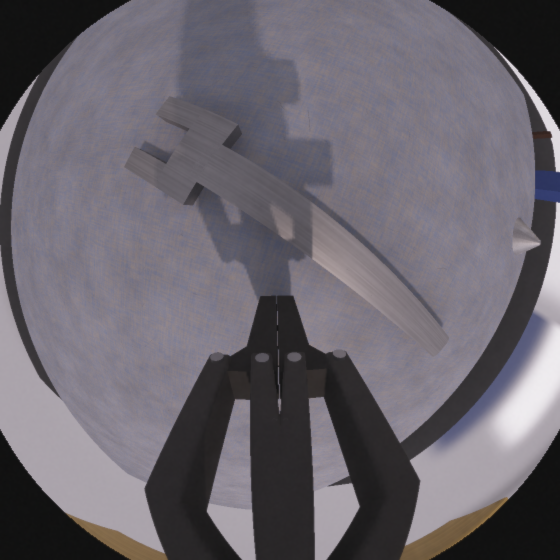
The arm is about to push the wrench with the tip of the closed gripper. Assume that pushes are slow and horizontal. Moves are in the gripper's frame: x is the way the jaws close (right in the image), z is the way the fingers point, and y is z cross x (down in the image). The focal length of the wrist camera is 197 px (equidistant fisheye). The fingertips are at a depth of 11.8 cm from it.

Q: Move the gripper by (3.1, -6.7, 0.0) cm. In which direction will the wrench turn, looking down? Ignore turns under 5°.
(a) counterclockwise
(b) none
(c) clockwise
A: c

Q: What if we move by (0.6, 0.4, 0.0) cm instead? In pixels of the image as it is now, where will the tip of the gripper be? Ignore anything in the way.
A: (286, 313)
